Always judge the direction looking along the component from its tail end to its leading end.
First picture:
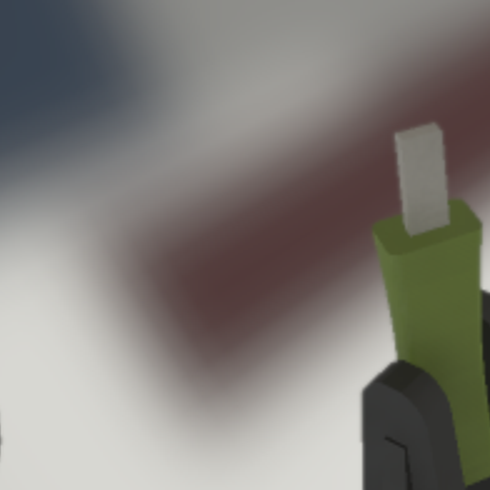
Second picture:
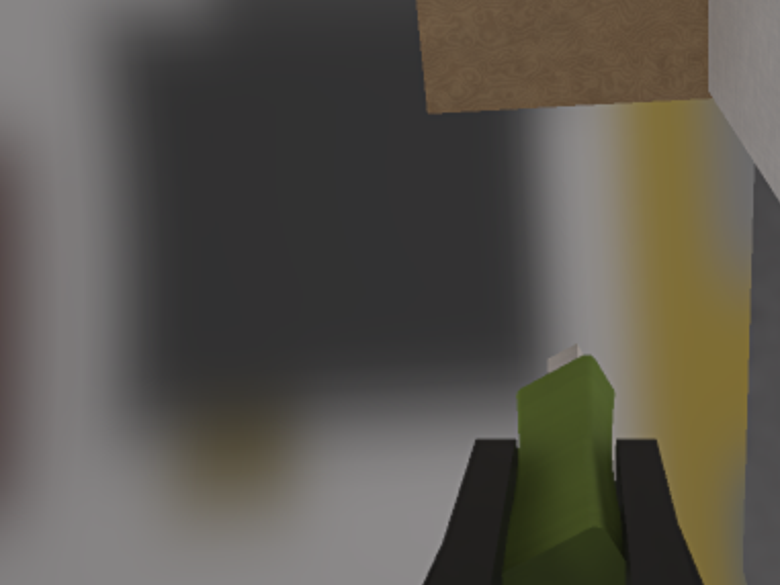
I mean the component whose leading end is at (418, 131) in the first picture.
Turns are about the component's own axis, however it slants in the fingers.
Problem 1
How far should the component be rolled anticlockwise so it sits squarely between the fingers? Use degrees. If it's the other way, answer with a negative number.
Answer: -30
